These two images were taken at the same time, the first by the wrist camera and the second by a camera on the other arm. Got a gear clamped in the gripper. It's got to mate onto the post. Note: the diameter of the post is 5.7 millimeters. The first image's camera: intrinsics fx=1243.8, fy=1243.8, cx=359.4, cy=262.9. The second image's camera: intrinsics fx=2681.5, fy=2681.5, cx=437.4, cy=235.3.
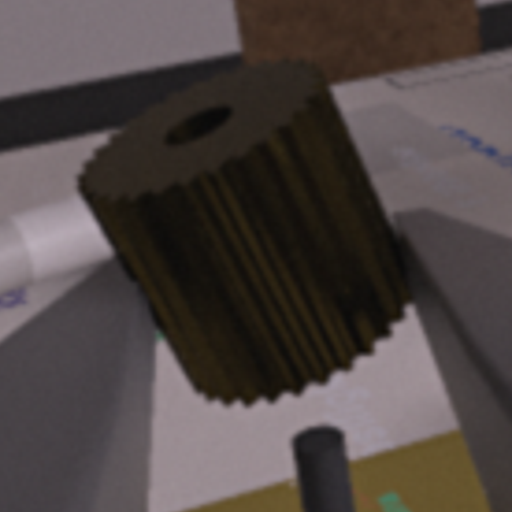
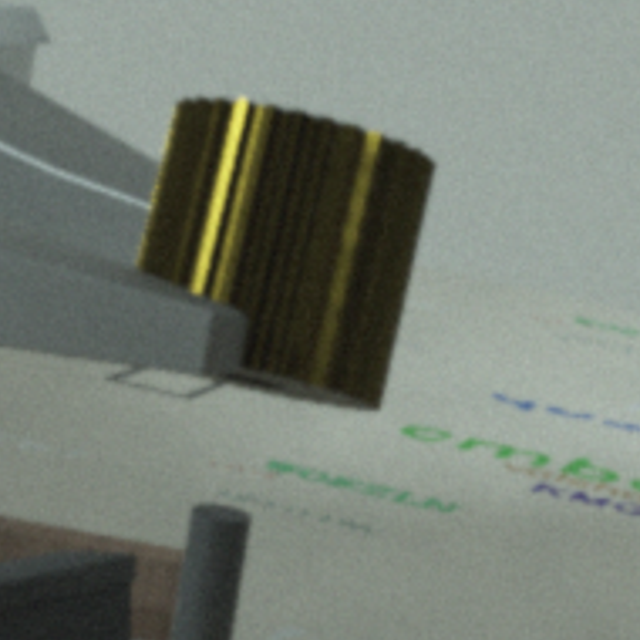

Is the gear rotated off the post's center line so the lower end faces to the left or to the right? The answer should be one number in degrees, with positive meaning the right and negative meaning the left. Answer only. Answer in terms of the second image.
-4.2
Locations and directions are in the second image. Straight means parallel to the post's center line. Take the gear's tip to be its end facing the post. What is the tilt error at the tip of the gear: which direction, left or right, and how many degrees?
Left, 4.2°
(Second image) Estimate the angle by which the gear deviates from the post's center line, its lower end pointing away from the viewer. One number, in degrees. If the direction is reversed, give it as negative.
-16.4
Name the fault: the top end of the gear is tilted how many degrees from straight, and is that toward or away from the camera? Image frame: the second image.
16.4 degrees away from the camera
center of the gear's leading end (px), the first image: (300,324)
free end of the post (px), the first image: (317,439)
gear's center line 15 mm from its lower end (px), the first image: (237,202)
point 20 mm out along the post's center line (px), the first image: (291,263)
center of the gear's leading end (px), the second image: (248,379)
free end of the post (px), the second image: (221,512)
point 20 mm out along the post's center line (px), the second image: (254,304)
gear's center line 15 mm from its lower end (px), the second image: (285,223)
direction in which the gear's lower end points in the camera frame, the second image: [-0.22, 0.97, -0.14]
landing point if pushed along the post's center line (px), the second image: (227,514)
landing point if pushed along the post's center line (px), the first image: (317,435)
